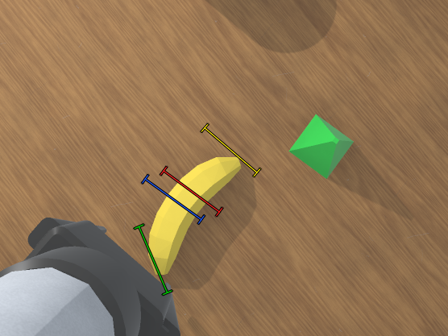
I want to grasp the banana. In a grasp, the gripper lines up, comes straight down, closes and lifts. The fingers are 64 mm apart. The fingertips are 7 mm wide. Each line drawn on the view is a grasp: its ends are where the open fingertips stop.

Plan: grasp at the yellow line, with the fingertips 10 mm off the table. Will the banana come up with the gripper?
No.
